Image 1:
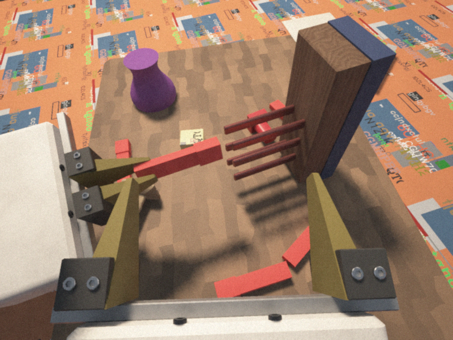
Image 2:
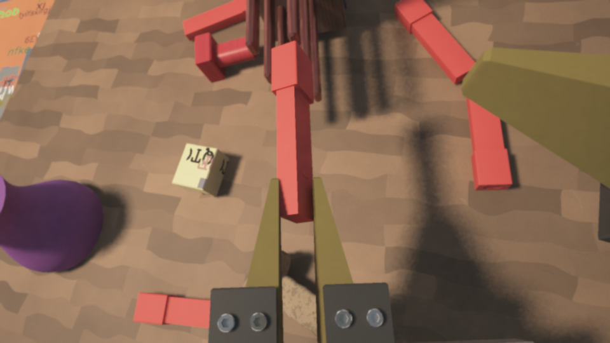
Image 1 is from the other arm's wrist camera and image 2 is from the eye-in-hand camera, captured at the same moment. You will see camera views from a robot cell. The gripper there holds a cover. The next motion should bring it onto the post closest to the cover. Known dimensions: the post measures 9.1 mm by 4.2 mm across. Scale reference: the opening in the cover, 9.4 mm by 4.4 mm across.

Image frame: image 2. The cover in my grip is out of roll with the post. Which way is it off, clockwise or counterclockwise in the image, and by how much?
Counterclockwise, by 11°.
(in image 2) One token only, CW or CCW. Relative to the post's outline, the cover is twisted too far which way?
CCW
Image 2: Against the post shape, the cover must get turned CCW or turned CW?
CW
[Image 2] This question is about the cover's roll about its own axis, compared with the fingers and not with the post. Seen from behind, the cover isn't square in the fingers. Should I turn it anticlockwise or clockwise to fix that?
clockwise
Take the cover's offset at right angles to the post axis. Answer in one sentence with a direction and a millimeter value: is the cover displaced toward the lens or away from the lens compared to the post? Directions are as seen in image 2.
It is displaced 4.1 mm toward the lens.
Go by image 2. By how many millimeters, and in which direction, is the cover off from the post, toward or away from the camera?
4.1 mm toward the camera
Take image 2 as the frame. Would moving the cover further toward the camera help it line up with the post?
No
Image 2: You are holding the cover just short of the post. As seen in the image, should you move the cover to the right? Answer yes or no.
Yes
